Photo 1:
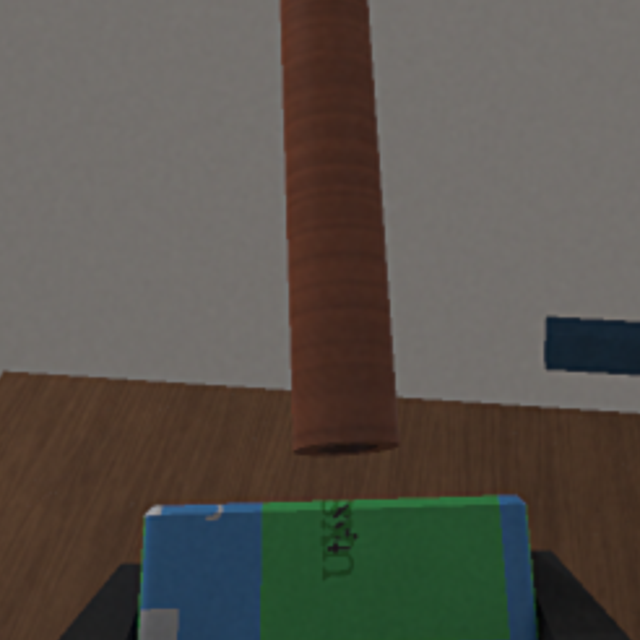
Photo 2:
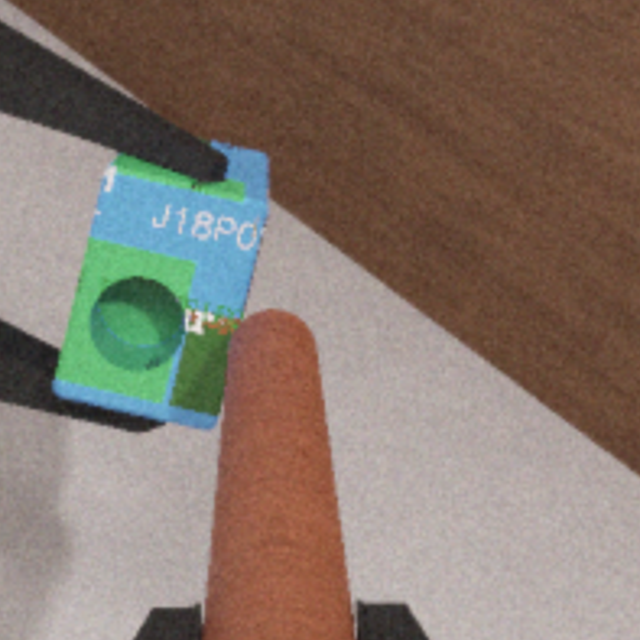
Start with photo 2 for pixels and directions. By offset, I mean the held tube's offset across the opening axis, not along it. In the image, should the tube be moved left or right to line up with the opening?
Left
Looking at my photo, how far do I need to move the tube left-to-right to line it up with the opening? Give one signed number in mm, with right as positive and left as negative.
-26.0 mm
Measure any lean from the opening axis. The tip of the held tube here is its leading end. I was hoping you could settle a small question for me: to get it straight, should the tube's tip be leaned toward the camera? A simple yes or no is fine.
Yes
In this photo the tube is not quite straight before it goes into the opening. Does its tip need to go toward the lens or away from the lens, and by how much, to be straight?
Toward the lens, 2°
